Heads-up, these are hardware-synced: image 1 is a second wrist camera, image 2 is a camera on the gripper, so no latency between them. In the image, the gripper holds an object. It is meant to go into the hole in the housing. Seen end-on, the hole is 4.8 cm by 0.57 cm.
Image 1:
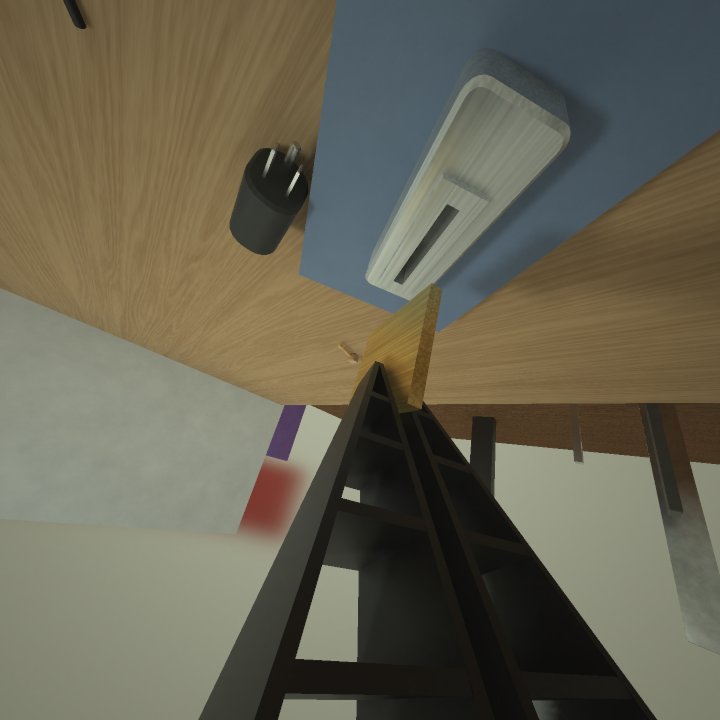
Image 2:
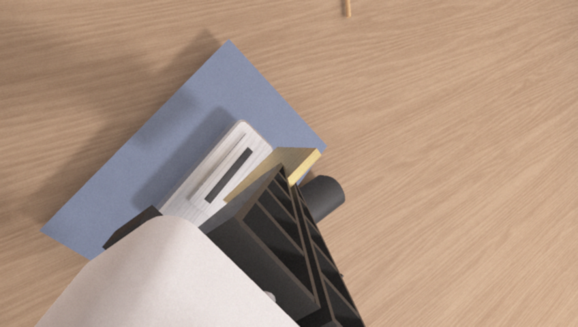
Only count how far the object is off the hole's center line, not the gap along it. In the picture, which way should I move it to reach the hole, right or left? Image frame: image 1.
right
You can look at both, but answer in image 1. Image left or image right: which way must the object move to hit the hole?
Image right
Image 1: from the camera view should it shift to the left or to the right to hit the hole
to the right
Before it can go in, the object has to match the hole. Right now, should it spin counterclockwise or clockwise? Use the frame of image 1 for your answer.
counterclockwise
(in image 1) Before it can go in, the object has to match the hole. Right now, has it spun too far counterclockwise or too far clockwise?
clockwise
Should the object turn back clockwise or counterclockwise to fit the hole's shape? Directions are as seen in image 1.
counterclockwise
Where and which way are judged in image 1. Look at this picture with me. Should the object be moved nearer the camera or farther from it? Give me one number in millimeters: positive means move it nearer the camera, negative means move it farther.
+3.6 mm
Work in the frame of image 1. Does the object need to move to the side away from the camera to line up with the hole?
No
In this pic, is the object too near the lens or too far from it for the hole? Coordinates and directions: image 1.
Too far
